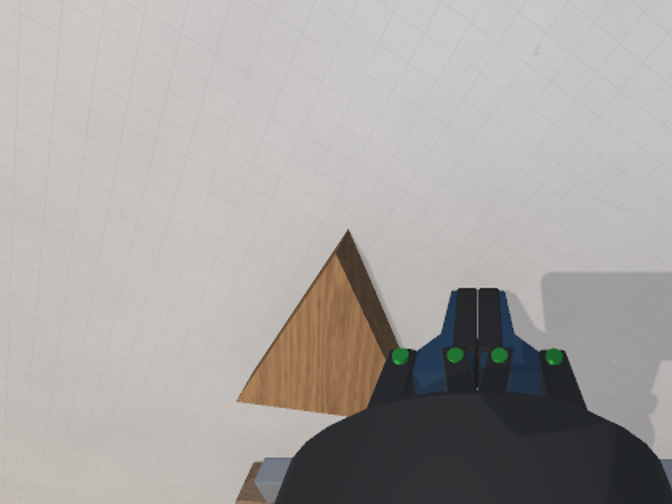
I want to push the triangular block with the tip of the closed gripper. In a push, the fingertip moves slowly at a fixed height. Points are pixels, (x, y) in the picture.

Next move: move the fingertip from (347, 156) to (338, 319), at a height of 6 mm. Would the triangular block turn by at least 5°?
No
